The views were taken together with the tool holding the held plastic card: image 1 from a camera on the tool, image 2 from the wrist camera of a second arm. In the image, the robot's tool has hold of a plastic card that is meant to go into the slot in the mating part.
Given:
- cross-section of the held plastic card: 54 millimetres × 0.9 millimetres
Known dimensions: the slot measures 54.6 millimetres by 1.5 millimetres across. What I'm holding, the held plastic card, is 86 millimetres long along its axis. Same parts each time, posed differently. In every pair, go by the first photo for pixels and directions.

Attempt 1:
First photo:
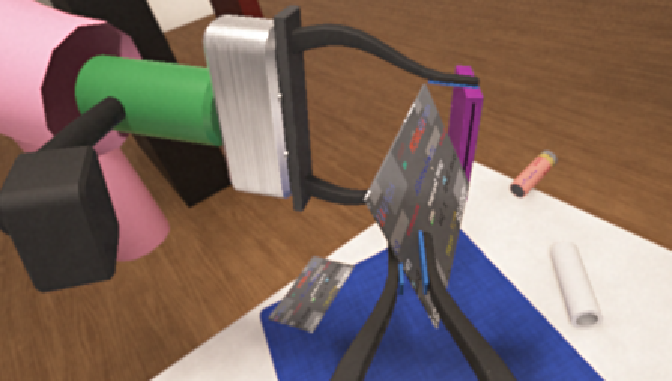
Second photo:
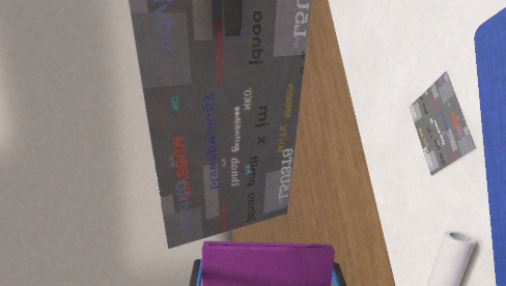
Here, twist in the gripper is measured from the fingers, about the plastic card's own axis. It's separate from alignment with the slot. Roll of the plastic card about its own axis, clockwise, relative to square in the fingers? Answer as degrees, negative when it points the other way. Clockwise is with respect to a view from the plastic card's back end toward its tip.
-28

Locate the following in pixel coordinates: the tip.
[448, 136]

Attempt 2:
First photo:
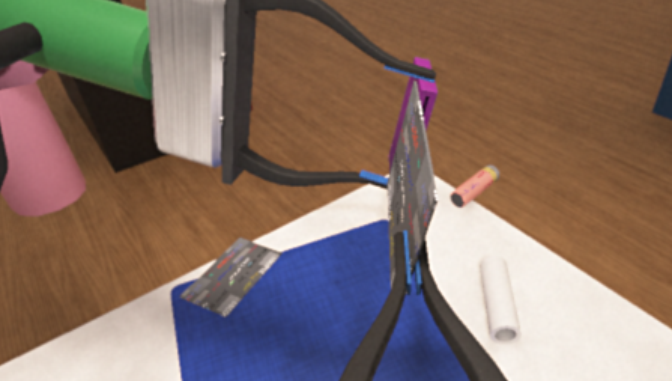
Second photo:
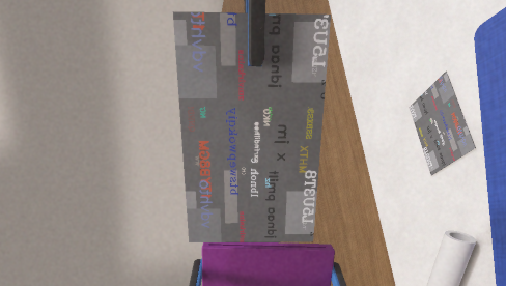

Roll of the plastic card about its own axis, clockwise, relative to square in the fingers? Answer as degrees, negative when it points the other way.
11

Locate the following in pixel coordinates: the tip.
[400, 135]

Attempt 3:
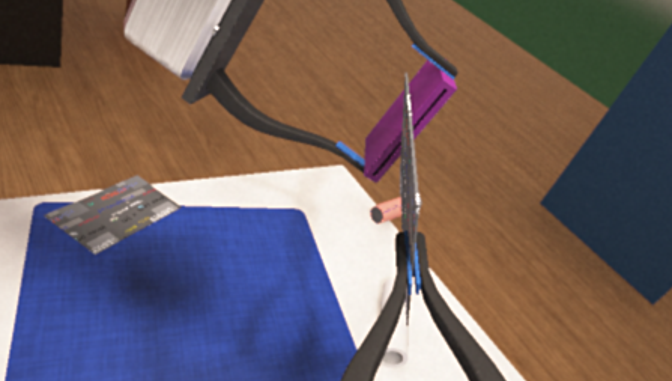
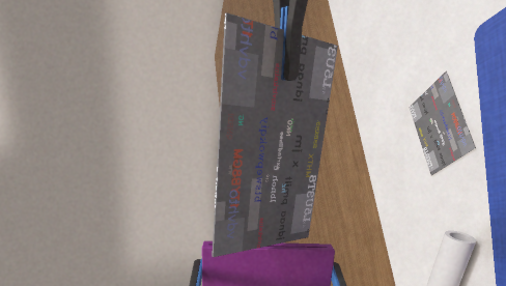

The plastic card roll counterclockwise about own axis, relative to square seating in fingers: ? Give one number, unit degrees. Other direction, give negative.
0

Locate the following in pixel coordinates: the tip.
[403, 128]

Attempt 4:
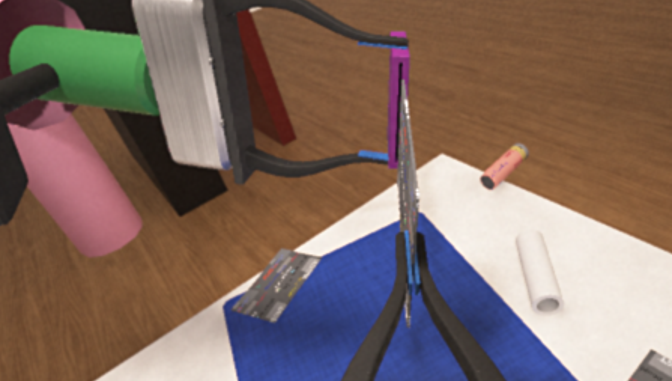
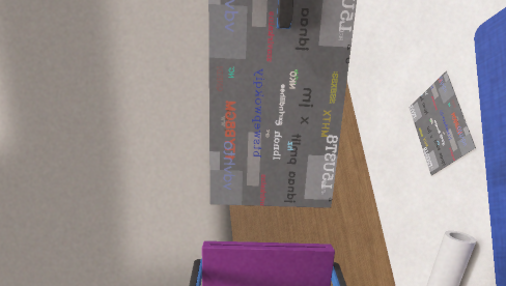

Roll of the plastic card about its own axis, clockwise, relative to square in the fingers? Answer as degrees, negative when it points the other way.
0

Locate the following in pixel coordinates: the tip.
[400, 135]

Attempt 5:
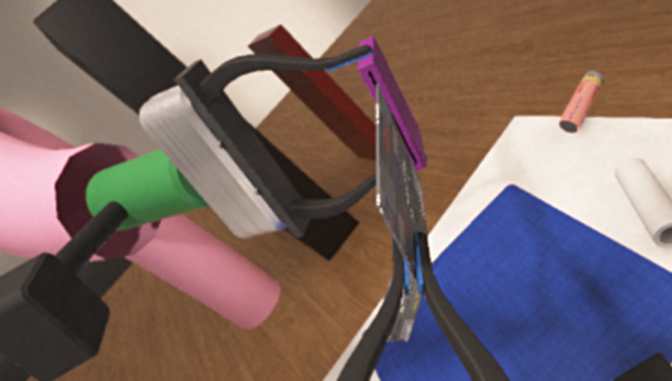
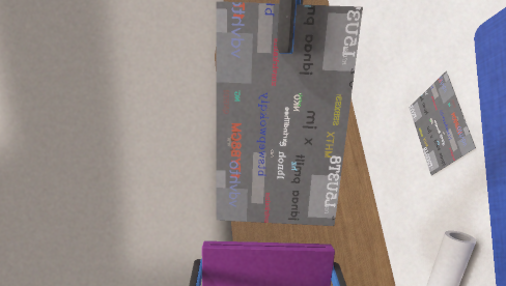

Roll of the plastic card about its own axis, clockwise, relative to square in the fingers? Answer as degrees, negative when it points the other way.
-23

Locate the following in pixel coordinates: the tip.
[399, 135]

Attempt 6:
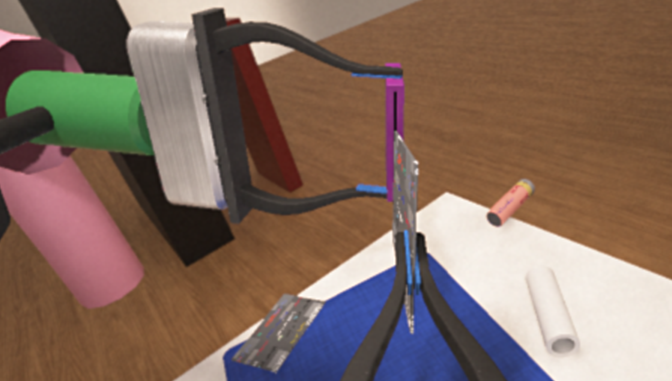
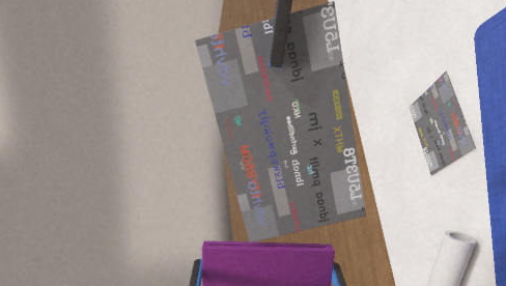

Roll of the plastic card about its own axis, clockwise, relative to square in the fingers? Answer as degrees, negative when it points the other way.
0

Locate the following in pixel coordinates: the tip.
[394, 187]
